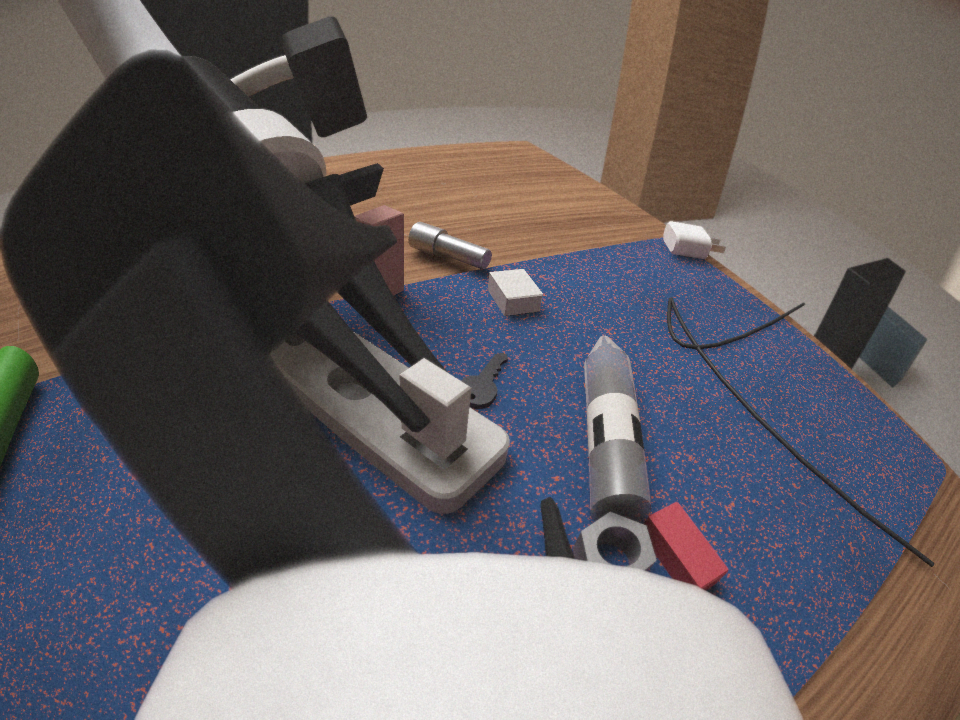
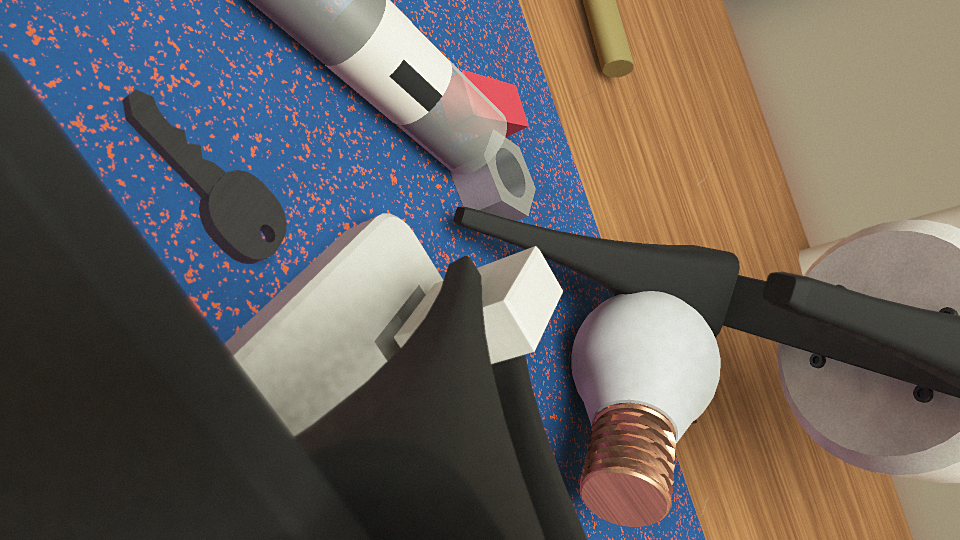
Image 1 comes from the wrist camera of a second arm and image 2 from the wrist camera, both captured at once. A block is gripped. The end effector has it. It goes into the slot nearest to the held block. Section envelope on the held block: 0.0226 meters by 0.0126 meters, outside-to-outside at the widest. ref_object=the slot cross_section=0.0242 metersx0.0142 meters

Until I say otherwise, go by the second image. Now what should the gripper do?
It's lined up and straight, so slide it straight in.
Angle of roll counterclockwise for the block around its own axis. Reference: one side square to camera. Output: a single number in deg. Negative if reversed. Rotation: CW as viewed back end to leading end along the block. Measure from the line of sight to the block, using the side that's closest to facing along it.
24
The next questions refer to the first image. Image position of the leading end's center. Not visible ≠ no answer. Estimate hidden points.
[433, 436]
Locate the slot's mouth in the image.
[433, 442]
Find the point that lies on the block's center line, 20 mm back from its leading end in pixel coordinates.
[434, 400]
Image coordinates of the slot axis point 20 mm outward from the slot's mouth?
[434, 408]
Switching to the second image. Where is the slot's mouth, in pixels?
[413, 336]
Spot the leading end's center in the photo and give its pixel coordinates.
[427, 332]
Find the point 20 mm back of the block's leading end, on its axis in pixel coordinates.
[498, 308]
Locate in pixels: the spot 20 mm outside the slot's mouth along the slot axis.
[483, 313]
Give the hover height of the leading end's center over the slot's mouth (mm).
4
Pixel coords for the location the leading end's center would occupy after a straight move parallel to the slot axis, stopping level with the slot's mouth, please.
[413, 336]
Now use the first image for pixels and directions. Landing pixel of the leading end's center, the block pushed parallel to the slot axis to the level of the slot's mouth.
[433, 442]
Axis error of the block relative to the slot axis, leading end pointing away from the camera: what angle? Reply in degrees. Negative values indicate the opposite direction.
0
